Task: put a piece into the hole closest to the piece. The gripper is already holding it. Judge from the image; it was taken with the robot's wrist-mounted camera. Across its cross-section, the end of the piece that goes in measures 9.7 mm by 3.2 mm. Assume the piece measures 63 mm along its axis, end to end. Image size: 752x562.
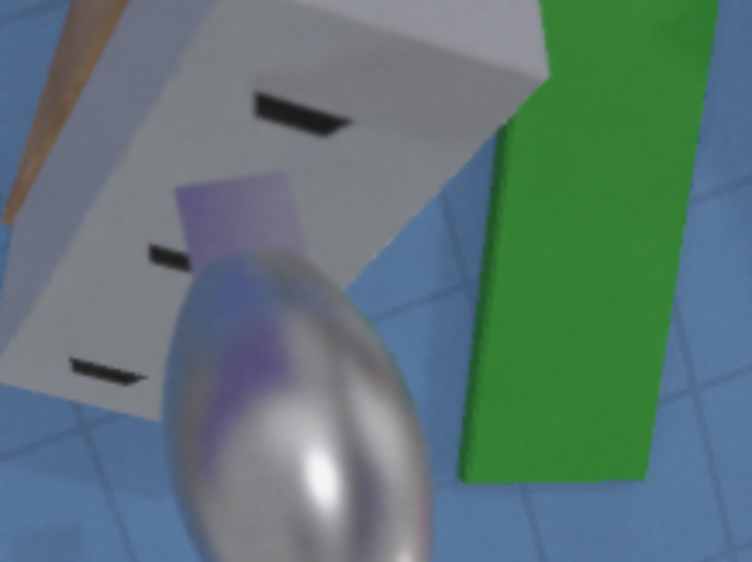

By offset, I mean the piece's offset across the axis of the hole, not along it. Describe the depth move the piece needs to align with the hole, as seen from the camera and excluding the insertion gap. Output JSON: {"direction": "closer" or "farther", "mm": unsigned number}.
{"direction": "farther", "mm": 3.0}
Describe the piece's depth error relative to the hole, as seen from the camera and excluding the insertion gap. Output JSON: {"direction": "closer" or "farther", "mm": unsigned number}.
{"direction": "closer", "mm": 3.0}
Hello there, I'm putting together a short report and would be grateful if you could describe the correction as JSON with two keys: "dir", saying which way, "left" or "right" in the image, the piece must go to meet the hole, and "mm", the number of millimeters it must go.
{"dir": "right", "mm": 5.9}
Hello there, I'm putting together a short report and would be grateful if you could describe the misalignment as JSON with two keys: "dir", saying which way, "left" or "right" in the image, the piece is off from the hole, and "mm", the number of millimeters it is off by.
{"dir": "left", "mm": 5.9}
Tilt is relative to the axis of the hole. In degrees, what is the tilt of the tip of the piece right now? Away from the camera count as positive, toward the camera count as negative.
-7°
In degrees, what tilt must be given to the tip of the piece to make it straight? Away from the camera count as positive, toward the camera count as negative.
+7°
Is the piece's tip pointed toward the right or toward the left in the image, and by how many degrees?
Toward the left, 15°
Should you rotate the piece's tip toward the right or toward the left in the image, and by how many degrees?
Toward the right, 15°
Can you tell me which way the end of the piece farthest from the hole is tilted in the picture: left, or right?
Right
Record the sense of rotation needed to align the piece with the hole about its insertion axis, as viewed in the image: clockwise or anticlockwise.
clockwise
